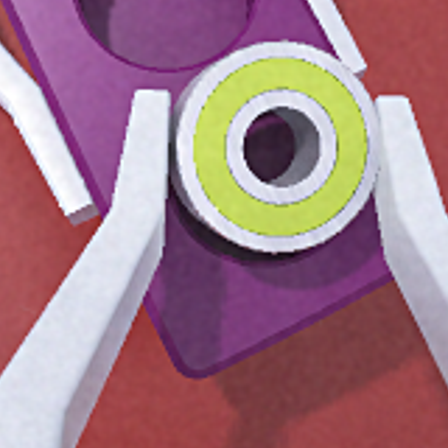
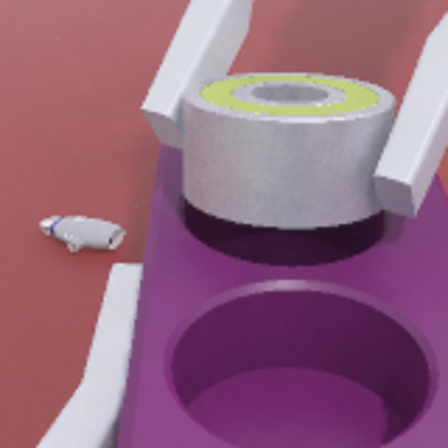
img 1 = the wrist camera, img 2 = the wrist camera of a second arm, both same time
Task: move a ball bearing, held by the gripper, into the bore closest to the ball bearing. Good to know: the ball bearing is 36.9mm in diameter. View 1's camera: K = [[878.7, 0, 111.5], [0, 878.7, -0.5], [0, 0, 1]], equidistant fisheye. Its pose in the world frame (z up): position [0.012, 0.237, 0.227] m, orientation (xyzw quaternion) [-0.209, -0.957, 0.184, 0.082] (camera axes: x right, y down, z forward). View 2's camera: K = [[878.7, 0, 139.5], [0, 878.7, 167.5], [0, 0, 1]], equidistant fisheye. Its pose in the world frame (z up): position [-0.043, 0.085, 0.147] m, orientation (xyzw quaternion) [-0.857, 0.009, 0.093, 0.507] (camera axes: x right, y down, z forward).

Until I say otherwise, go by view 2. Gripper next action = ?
Tilt the ball bearing's tail end 10.3 deg nearer to the camera, pivoting on its leading end. Shift the ball bearing 0.004 m further from the camera. Then push it straight in.

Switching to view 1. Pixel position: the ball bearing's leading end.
(260, 146)

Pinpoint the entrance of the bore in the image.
(264, 167)

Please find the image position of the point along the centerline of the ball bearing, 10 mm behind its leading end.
(272, 146)

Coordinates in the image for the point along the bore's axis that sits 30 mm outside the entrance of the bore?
(288, 143)

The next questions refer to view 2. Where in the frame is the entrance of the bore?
(285, 205)

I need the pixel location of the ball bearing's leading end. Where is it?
(286, 190)

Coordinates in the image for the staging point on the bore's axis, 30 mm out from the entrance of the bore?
(292, 53)

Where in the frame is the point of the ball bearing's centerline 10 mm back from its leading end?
(288, 136)

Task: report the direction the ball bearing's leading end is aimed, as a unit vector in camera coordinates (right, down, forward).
[0.02, 0.95, 0.30]

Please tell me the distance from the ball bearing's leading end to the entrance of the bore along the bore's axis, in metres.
0.005

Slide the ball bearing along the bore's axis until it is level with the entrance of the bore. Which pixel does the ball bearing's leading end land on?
(284, 215)

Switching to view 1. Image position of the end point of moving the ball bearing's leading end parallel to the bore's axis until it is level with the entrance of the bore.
(257, 150)
